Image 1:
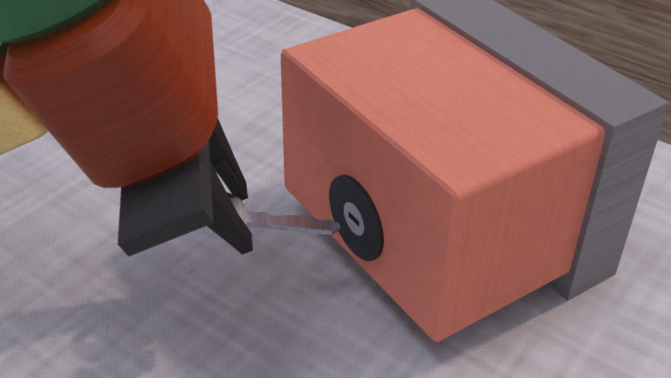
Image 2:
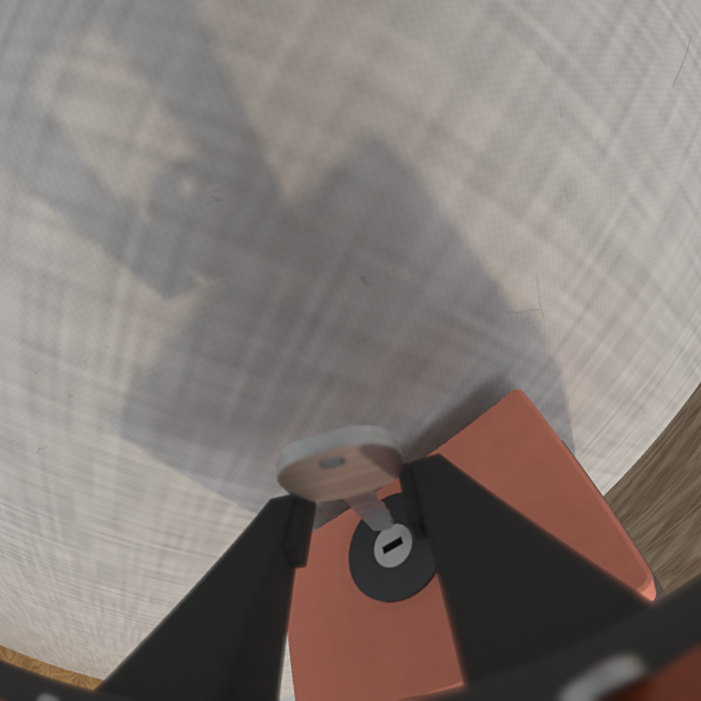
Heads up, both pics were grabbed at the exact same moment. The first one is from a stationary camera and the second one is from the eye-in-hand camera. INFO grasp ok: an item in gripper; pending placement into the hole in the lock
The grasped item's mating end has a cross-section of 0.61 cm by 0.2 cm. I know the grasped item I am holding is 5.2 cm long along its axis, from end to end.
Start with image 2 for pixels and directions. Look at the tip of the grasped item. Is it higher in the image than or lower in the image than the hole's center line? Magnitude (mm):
4.0 mm higher
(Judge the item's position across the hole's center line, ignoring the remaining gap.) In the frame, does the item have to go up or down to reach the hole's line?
It has to go down in the frame.
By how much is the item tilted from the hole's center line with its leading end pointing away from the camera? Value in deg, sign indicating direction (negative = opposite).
28
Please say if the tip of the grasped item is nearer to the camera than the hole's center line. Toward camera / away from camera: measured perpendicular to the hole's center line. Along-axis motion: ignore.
no
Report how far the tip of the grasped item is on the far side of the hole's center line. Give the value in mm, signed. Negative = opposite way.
1.0
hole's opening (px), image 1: x=353, y=218
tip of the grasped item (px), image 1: x=339, y=227
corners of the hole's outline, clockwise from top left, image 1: x=348, y=210, x=359, y=221, x=359, y=226, x=348, y=216
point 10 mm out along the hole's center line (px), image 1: x=329, y=229
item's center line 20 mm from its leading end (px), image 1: x=282, y=221
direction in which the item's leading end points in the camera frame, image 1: [0.95, 0.12, 0.30]
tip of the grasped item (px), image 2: x=386, y=526
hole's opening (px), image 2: x=392, y=545
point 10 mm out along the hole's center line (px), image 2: x=368, y=535
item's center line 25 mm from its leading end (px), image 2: x=364, y=498
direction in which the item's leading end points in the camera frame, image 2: [0.25, 0.62, 0.75]
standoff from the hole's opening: 4.4 mm
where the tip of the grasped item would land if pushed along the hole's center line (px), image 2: x=396, y=530
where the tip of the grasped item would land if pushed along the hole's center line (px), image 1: x=349, y=222
